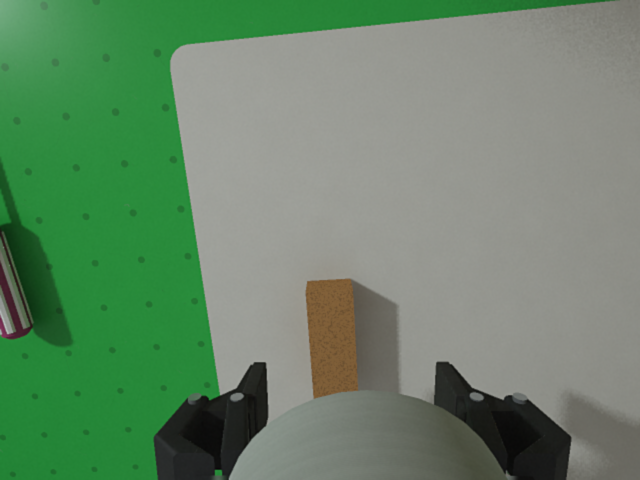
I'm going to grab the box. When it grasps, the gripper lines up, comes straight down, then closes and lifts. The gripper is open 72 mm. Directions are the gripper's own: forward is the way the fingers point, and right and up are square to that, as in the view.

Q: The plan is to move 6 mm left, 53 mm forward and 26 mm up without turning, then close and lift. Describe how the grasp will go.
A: It's held firmly, and lifts cleanly.

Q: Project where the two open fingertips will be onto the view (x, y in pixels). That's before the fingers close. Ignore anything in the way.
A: (269, 292) and (397, 292)

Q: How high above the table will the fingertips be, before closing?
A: 17 mm
